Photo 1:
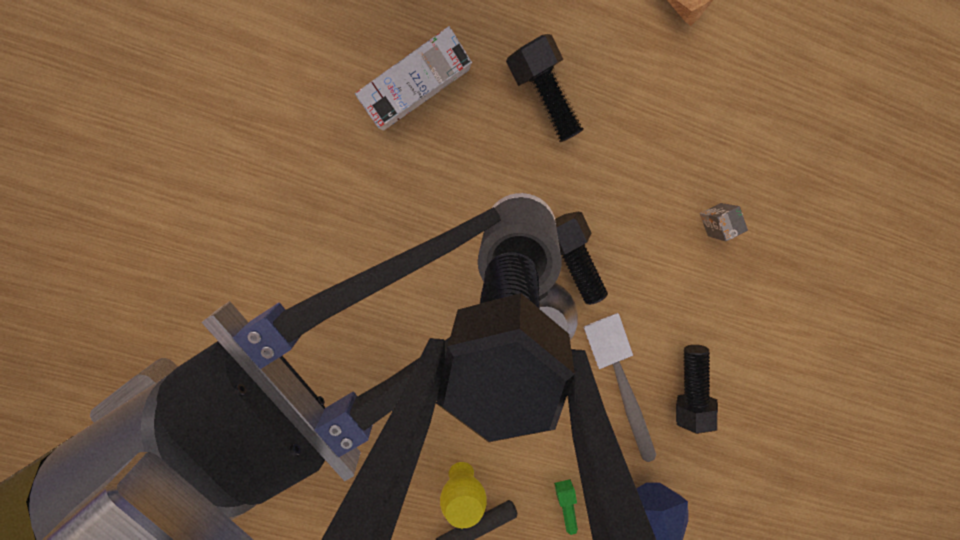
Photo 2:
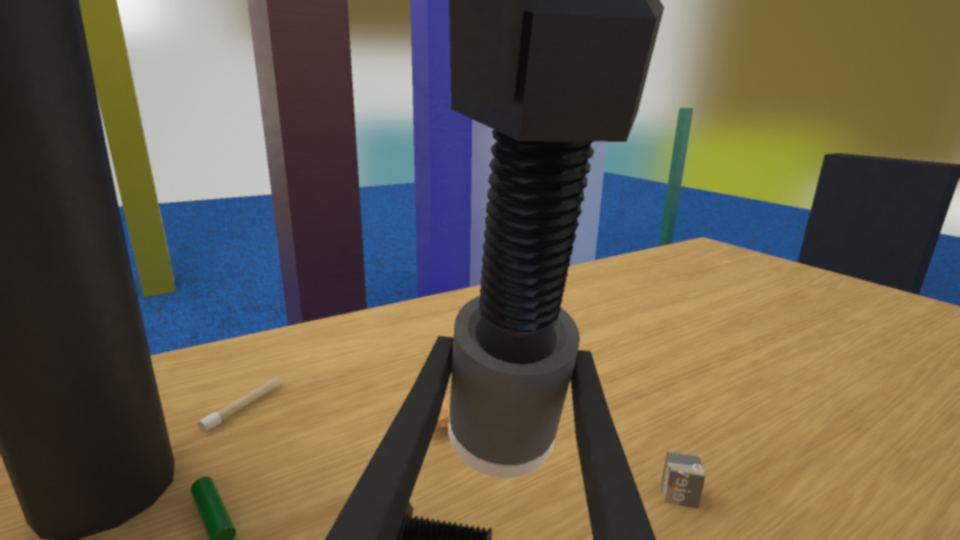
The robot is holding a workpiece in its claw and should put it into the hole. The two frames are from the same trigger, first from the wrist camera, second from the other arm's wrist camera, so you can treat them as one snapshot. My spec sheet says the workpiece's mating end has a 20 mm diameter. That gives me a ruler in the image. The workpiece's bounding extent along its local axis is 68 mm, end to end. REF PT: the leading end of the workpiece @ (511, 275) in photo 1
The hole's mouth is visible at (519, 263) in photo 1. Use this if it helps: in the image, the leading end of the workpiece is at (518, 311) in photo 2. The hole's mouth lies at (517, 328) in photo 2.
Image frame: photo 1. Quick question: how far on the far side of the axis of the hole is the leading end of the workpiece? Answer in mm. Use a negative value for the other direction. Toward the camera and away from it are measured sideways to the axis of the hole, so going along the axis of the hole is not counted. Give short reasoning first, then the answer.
Photo 1: leading end at (511, 275), hole at (519, 263)
Photo 2: leading end at (518, 311), hole at (517, 328)
Let g be the gap along the axis, d the offset away from photo 1's camera, and s the offset to the right in photo 1
s ≈ -2.5 mm
In photo 1 it looks 4.3 mm out along the axis: 0.41 g + 0.91 d + 0.01 s = 4.3
In photo 2 it looks 4.2 mm out along the axis: 0.76 g - 0.34 d + 0.56 s = 4.2
Solving: g = 7.9 mm, d = 1.2 mm
=> 1.2
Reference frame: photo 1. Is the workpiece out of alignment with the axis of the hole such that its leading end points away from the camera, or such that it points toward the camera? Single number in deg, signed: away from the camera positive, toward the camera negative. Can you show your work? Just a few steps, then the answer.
If it were straight, the workpiece would be seen about 26° from end-on
It's seen about 25° from end-on
Its tail end leans 26 - 25 = 1° toward the camera, so its leading end points away from the camera
=> 1
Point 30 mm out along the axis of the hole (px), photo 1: (517, 301)
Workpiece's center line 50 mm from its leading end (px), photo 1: (505, 352)
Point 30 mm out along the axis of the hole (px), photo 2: (532, 226)
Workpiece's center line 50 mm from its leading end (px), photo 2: (548, 100)
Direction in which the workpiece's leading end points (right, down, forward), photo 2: [-0.07, 0.82, 0.57]
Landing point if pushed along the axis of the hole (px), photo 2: (514, 335)
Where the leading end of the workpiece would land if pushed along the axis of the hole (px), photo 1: (512, 266)
